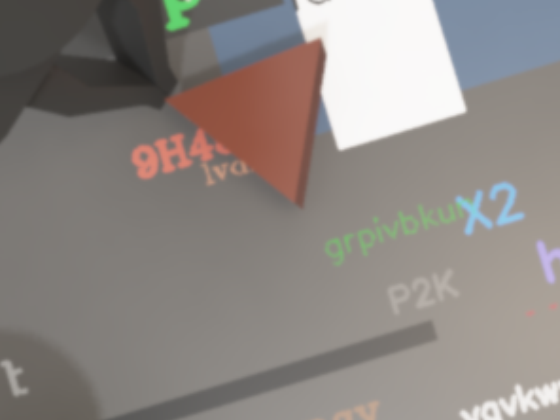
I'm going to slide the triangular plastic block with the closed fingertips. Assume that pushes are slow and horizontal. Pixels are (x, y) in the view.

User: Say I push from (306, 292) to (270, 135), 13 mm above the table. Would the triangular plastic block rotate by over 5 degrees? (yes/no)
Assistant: yes
